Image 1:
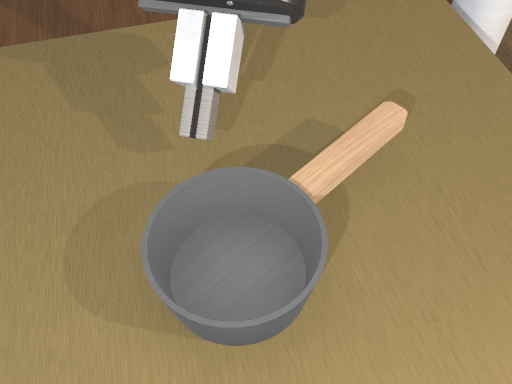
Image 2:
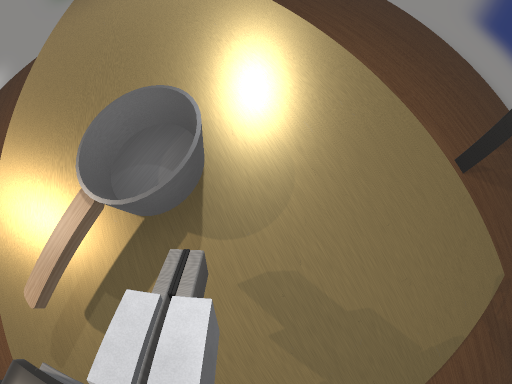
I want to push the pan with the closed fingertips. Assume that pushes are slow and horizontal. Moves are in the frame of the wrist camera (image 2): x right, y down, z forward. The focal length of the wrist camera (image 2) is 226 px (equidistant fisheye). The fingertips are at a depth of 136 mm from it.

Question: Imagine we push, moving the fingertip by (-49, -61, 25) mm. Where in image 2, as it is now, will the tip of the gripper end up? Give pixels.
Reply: (139, 170)

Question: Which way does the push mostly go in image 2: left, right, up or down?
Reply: up

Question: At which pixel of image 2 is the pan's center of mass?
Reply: (138, 162)

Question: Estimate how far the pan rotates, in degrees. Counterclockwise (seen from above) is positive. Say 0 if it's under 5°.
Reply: 0

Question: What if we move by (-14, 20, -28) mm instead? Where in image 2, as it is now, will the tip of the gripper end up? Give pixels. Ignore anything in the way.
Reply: (156, 305)

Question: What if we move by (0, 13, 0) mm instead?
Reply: (191, 280)

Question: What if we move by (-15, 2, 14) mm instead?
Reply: (176, 256)

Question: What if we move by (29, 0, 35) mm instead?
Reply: (237, 249)

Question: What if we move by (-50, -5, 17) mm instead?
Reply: (134, 243)

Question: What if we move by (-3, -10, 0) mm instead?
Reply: (183, 246)

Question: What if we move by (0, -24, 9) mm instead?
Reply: (192, 223)

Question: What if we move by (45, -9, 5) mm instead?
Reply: (260, 246)
